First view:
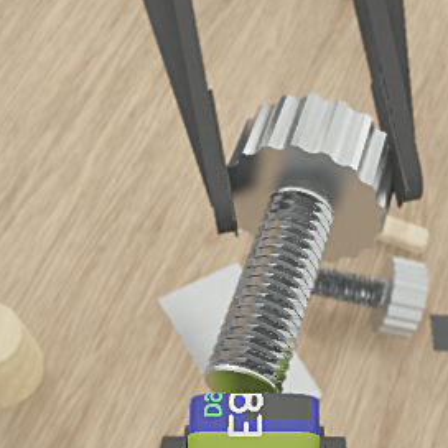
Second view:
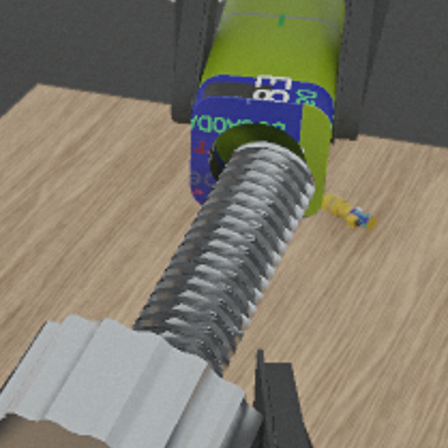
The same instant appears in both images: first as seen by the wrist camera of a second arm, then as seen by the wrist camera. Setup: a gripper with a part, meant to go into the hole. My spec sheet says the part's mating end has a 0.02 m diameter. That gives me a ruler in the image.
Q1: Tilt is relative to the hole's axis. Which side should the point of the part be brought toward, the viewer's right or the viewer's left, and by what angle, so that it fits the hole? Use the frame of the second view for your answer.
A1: The viewer's left, 13.6°
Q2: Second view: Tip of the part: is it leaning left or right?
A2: Right.
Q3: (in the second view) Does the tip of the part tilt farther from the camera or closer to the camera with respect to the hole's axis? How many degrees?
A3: closer, 13.2°
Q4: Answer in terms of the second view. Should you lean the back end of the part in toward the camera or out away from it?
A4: toward
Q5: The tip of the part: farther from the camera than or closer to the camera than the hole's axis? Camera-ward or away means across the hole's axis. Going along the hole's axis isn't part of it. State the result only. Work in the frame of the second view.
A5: closer
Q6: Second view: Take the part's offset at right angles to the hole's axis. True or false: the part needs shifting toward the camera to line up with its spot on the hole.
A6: False
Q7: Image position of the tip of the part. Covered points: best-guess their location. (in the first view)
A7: x=240, y=389
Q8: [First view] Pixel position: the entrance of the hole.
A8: x=256, y=410
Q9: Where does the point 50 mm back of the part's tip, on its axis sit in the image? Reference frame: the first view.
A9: x=292, y=234
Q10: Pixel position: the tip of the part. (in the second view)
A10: x=273, y=173
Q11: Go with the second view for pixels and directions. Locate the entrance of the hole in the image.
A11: x=256, y=163
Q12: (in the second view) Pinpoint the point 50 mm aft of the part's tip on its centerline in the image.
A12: x=173, y=358
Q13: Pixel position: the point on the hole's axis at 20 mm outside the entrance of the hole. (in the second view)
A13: x=245, y=220
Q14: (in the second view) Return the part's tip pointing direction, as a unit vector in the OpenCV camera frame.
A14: [0.42, -0.72, 0.55]
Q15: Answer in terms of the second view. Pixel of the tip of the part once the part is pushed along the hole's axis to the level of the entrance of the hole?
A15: x=275, y=160
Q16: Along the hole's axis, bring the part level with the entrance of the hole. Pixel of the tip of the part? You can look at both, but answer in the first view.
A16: x=240, y=409
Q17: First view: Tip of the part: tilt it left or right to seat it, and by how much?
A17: Right by 15.4°
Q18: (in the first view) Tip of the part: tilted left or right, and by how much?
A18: Left by 15.4°
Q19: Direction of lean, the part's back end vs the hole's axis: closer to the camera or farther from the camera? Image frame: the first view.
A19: farther
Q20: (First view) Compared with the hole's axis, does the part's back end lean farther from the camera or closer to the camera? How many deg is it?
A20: farther, 11.1°
